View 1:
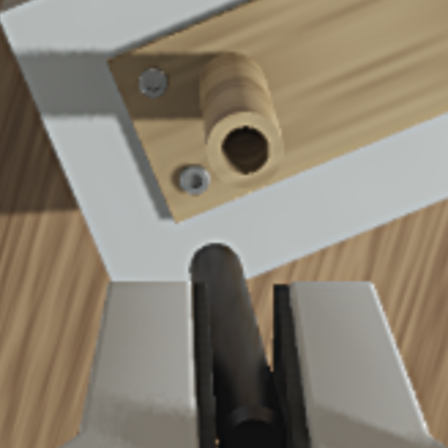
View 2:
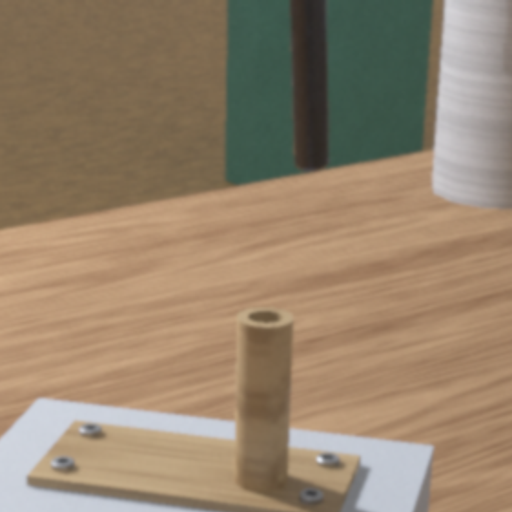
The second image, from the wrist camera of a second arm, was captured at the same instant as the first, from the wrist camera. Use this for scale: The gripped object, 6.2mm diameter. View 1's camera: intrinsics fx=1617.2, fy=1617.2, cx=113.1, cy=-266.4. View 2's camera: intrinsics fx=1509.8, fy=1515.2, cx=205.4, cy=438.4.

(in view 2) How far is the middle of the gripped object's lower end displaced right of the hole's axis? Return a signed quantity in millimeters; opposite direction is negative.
7
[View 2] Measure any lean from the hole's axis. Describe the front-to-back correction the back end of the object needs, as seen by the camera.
Leaning away from the camera
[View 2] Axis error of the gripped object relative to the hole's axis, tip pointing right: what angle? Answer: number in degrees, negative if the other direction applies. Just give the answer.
3.4
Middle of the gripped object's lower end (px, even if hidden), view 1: (215, 267)
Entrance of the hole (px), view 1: (245, 150)
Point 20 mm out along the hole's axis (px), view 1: (255, 200)
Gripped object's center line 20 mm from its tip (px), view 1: (228, 326)
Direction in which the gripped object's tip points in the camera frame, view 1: [0.00, 0.02, 1.00]
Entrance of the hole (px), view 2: (265, 316)
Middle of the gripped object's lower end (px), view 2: (311, 168)
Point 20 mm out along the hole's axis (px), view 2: (268, 209)
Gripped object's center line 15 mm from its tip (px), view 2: (309, 82)
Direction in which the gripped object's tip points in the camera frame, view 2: [0.05, 0.89, 0.45]
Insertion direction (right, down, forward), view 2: [-0.01, 0.91, 0.42]
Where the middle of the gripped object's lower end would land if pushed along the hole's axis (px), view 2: (305, 315)
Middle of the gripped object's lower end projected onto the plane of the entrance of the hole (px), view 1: (206, 191)
